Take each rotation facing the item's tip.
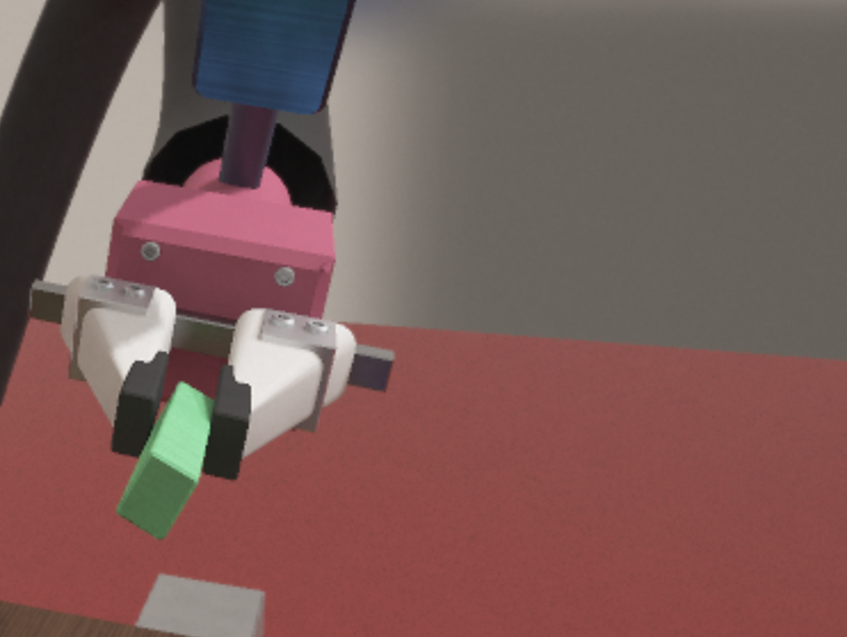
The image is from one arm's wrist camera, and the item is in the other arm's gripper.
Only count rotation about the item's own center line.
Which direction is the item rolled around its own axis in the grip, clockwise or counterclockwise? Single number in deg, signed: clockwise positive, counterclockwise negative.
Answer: +18
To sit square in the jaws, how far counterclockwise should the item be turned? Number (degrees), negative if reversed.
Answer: +18
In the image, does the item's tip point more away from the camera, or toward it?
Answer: toward
